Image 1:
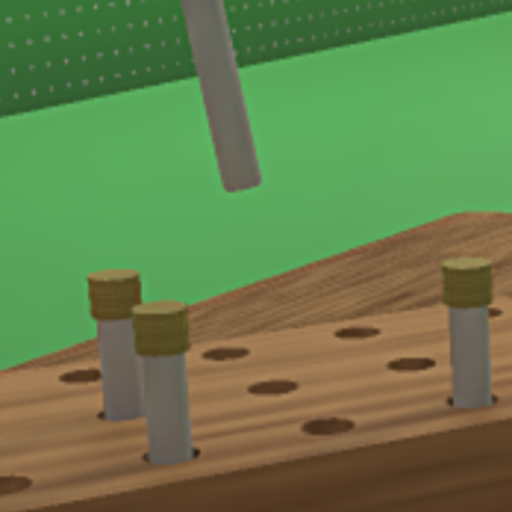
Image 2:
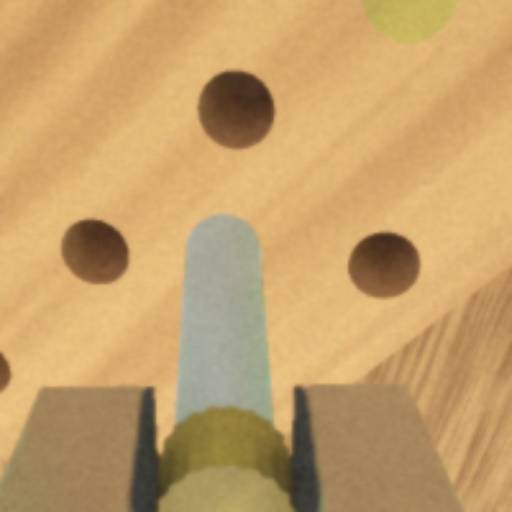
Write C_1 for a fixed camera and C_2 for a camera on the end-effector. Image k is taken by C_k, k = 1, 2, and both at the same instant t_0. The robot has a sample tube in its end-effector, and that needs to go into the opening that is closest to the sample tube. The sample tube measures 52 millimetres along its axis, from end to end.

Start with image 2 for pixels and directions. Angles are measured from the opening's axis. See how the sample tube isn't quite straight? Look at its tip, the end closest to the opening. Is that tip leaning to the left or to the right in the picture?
Left
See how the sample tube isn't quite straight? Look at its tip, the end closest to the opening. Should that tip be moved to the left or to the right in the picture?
Right
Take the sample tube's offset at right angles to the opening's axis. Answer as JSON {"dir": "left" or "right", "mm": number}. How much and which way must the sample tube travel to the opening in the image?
{"dir": "left", "mm": 3.9}
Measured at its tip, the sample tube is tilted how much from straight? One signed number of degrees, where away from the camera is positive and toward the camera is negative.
+6°
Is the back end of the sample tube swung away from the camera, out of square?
No
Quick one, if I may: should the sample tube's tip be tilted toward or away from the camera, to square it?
Toward
